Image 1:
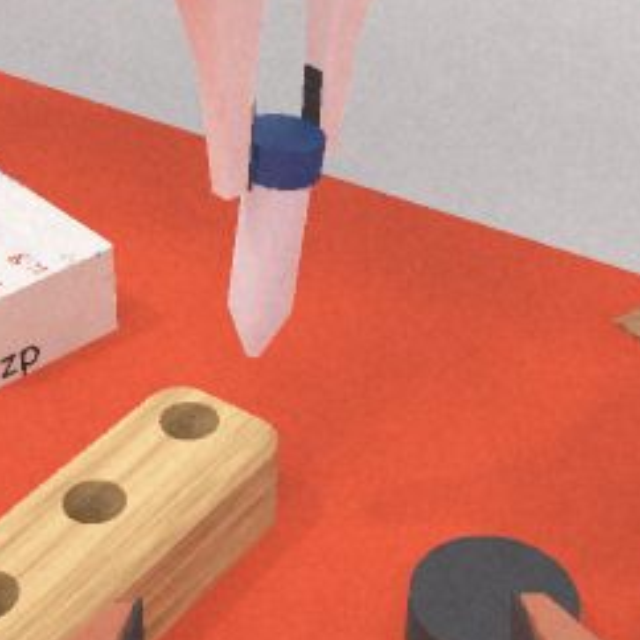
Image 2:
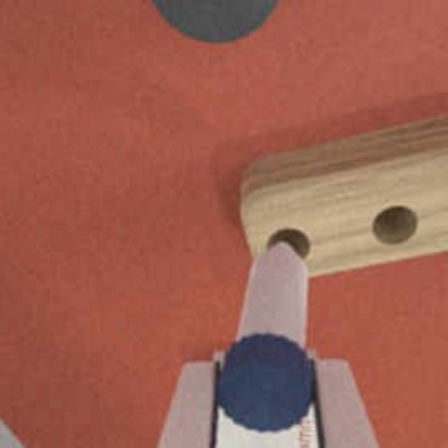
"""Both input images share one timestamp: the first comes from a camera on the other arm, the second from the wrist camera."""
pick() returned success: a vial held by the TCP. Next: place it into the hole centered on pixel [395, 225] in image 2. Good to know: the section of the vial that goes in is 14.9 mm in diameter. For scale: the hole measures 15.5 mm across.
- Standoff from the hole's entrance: 31.7 mm
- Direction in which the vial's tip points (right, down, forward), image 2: [0.11, -0.52, 0.85]
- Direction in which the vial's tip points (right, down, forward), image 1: [-0.13, 0.83, 0.54]
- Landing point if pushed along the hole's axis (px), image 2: [278, 195]
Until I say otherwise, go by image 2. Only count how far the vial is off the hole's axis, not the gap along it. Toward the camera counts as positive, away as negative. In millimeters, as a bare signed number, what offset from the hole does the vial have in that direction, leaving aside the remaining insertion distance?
22.8
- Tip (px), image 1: [253, 352]
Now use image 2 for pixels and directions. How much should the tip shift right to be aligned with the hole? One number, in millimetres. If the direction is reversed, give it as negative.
+34.6
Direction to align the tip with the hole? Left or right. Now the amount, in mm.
34.6 mm right
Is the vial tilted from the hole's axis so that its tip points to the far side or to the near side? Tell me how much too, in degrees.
4 deg to the far side
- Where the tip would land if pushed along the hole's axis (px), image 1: [252, 453]
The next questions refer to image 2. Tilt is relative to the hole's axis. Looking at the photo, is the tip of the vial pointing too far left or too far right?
It's pointing too far right.
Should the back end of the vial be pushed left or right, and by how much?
Right, 5°
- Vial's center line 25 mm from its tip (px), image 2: [276, 300]
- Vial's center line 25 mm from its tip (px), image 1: [265, 263]
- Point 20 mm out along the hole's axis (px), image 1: [89, 437]
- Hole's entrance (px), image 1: [94, 501]
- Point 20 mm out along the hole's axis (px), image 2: [408, 258]
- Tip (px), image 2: [282, 247]
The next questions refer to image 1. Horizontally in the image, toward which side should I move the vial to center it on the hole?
The left.
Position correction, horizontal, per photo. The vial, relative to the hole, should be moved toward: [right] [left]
Left
